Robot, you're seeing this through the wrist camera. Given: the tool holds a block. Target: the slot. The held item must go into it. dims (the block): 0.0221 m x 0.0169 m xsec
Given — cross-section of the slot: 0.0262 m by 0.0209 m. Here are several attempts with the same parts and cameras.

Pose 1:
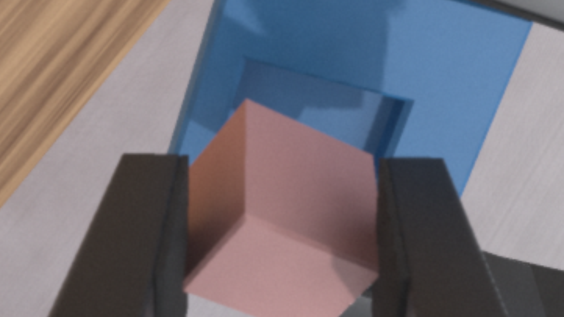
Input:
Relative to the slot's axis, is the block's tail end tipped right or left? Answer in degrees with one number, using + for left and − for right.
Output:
-1

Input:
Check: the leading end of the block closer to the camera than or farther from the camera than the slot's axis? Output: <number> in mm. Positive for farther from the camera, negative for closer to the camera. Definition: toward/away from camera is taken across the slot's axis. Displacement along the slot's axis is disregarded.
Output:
-3

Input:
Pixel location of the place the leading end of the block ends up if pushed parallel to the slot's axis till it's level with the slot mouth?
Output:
(279, 126)

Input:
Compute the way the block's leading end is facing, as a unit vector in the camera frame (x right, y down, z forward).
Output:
[-0.08, -0.55, 0.83]

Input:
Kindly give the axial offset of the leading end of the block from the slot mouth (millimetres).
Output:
9 mm

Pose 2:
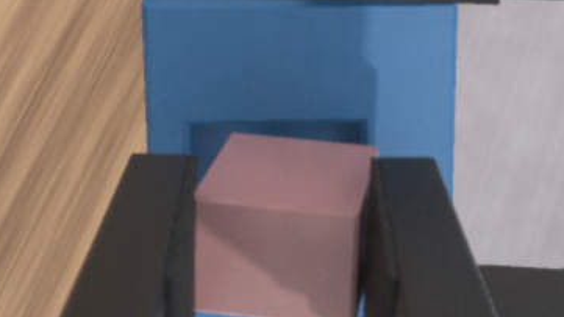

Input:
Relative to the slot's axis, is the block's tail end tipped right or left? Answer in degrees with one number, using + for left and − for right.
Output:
+11

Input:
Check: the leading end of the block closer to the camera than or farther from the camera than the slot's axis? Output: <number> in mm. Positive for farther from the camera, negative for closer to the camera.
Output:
-2

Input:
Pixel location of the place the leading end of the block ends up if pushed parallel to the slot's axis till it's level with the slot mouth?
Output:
(303, 179)

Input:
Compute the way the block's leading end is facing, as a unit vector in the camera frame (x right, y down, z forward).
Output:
[0.14, -0.19, 0.97]

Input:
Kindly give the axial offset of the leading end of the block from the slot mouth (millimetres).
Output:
4 mm

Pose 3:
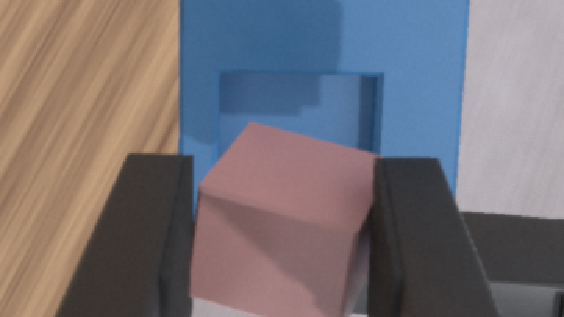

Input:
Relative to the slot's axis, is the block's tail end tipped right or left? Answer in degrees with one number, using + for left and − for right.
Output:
+17

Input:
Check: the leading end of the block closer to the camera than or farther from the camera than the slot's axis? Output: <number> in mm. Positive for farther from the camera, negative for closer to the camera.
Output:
0

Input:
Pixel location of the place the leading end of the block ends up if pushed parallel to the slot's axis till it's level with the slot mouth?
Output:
(310, 135)

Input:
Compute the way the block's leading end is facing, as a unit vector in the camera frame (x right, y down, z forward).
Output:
[0.24, -0.22, 0.95]

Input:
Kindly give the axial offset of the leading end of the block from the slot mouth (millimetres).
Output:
18 mm

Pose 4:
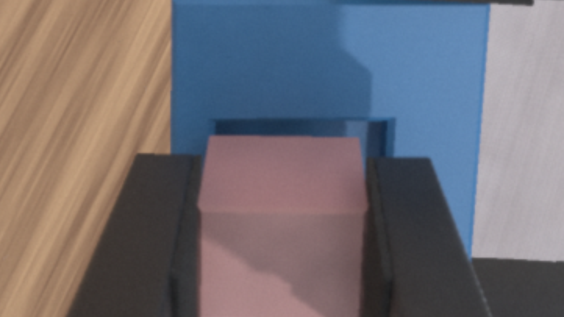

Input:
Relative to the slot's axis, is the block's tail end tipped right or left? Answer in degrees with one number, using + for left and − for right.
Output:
+4

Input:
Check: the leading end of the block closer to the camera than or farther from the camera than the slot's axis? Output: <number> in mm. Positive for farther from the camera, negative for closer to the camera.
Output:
-1

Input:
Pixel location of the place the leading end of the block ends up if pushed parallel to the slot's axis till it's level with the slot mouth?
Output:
(282, 182)

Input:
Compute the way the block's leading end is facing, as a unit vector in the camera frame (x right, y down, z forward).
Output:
[-0.06, -0.24, 0.97]

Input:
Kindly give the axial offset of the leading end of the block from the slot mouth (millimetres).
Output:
1 mm

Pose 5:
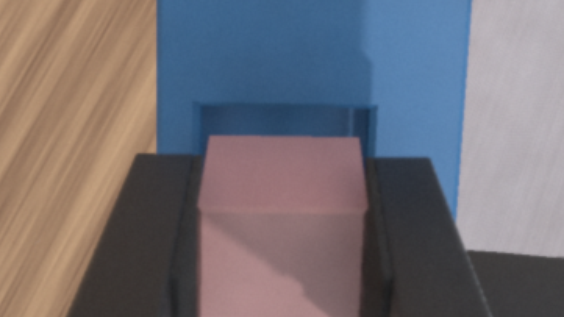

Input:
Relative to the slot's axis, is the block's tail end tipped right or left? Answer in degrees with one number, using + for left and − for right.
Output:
0

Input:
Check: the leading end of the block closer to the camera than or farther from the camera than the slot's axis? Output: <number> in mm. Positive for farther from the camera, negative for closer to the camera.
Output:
0

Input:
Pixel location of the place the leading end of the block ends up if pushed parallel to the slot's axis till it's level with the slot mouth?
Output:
(283, 172)

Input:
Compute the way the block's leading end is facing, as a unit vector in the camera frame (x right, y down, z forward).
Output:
[-0.06, -0.24, 0.97]

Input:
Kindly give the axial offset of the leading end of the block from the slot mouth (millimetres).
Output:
4 mm

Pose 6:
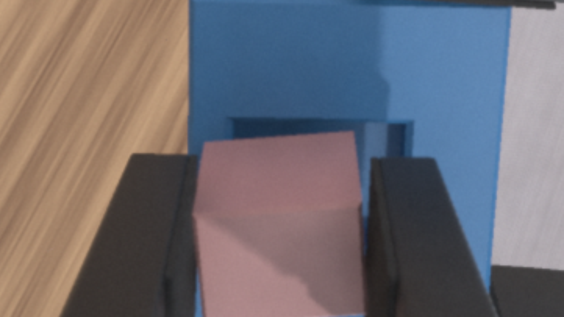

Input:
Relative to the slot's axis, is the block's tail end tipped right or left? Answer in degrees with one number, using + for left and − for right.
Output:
0

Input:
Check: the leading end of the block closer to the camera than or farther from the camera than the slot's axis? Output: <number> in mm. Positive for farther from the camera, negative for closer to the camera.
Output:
-1

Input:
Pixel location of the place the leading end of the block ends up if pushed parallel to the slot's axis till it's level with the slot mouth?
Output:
(283, 185)

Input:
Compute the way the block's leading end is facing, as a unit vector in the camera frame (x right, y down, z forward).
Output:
[-0.06, -0.24, 0.97]

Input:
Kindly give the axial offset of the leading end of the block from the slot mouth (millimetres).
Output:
0 mm

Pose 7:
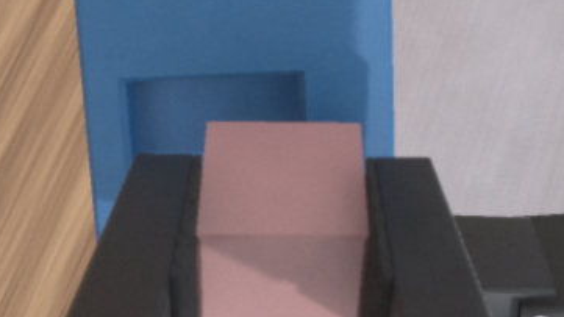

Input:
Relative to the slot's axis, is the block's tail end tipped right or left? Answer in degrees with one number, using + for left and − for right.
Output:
-2

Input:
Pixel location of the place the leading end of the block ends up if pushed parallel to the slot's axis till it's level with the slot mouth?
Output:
(283, 145)

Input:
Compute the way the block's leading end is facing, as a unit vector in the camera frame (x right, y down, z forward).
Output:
[-0.05, -0.53, 0.85]

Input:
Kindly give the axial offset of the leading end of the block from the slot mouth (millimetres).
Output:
6 mm

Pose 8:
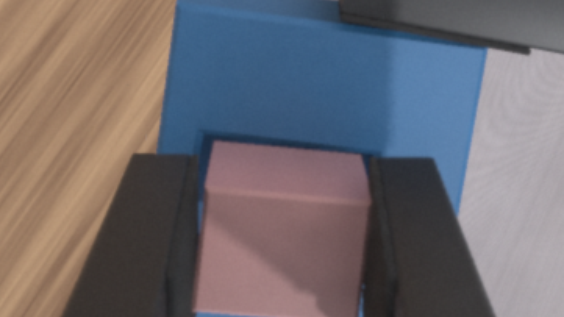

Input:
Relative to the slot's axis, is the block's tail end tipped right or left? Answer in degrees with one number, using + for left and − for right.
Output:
0

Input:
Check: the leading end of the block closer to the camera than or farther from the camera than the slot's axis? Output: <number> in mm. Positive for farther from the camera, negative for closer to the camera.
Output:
-2

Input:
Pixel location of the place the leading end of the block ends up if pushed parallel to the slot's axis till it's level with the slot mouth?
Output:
(281, 198)

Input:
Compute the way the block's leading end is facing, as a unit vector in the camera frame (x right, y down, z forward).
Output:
[-0.07, -0.07, 0.99]

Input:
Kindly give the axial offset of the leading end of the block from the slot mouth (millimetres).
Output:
1 mm
